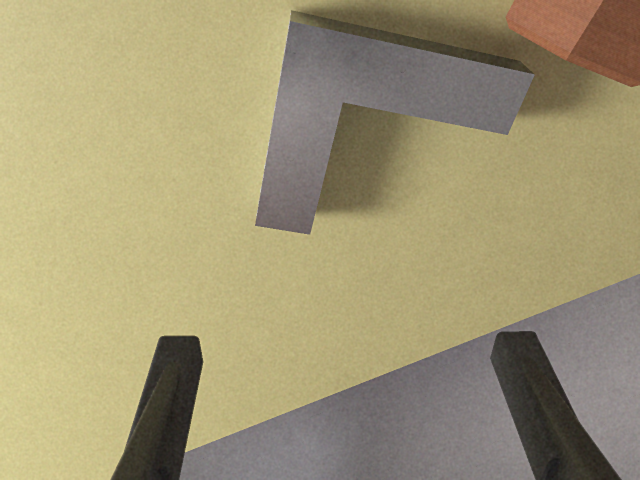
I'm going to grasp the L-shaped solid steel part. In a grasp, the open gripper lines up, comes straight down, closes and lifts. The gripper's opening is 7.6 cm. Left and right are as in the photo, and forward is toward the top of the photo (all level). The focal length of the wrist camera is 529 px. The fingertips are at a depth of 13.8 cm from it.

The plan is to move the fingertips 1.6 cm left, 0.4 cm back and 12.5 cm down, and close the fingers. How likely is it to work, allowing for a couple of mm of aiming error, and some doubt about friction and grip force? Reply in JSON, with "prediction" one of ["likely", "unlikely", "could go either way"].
{"prediction": "could go either way"}
